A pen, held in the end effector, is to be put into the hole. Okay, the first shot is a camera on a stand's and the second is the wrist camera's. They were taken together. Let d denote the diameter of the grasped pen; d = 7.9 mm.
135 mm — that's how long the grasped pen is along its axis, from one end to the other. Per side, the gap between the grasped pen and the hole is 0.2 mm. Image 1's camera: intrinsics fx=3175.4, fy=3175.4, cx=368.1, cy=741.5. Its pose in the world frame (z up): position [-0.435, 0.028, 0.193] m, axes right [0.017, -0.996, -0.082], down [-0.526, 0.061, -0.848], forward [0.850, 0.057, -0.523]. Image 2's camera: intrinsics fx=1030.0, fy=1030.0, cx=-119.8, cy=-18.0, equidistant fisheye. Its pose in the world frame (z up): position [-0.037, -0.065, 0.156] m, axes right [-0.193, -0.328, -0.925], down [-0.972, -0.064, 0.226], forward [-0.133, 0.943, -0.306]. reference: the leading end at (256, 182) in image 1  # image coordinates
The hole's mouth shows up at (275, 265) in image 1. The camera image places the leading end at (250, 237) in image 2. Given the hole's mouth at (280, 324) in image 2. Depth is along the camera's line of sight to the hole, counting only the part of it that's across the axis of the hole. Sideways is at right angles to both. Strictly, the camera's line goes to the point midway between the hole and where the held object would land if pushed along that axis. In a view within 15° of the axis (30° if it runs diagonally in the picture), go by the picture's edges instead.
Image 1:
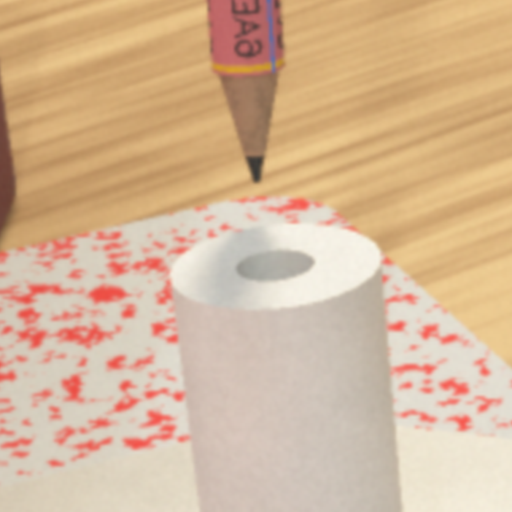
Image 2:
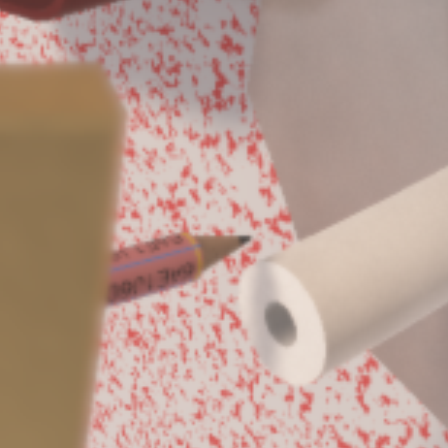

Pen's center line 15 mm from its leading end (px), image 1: (246, 45)
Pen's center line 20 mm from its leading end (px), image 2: (148, 268)
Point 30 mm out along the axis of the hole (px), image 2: (127, 396)
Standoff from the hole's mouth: 3.0 mm
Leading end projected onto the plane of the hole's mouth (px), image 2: (264, 231)
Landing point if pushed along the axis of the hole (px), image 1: (259, 208)

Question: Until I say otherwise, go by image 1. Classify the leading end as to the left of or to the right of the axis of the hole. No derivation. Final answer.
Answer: Left

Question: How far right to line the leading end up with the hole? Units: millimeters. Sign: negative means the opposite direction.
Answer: 1.1

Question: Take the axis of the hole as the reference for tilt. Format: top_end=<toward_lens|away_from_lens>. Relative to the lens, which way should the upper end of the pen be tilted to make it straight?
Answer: top_end=toward_lens

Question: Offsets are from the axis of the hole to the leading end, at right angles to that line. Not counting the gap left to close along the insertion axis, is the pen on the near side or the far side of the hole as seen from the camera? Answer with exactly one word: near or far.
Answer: far
